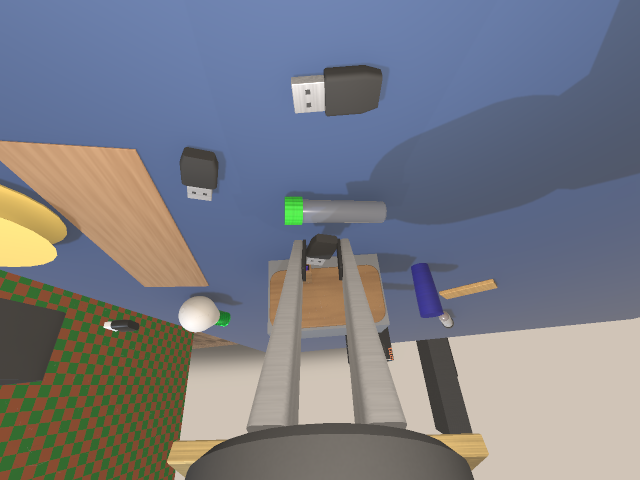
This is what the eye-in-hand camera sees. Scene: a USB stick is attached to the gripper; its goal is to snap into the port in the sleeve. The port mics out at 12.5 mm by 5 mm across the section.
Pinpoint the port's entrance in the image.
(300, 267)
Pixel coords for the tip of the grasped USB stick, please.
(313, 261)
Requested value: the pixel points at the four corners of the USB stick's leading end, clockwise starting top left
(305, 258), (322, 259), (322, 265), (305, 264)
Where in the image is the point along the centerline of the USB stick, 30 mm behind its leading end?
(325, 240)
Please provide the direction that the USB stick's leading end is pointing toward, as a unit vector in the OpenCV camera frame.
[-0.26, 0.50, 0.83]
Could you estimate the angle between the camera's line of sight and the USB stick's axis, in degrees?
30°
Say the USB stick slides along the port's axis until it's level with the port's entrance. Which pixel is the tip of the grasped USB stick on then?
(314, 269)
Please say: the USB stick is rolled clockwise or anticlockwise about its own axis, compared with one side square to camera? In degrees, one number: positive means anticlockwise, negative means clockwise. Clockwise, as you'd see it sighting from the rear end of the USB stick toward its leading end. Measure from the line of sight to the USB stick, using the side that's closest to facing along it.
27
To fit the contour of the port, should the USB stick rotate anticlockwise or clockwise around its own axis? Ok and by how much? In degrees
Anticlockwise, 3°
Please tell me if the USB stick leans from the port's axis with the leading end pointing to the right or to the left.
Left
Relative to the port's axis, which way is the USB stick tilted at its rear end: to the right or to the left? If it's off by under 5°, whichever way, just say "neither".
Right
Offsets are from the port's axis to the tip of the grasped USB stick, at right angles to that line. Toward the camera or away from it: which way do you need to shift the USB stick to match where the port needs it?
Away
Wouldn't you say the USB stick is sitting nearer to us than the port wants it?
Yes
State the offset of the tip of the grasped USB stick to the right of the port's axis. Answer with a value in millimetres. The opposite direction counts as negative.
9.7
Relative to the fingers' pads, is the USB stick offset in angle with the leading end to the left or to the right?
Left
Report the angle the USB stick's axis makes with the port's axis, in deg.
15°
